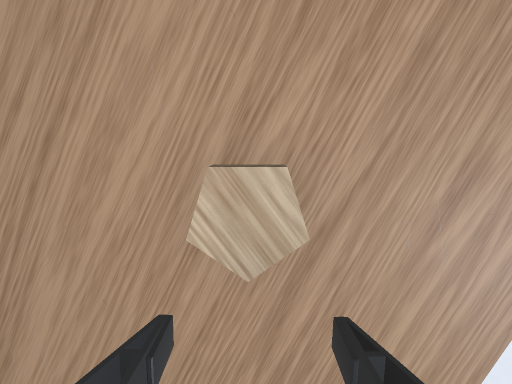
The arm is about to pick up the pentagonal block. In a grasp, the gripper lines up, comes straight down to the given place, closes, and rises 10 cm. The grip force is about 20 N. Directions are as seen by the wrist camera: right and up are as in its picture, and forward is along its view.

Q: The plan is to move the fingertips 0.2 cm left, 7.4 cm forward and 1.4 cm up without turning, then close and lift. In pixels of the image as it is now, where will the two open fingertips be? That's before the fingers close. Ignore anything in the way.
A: (201, 258) and (300, 259)

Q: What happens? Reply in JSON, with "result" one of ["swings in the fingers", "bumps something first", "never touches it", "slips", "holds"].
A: {"result": "slips"}
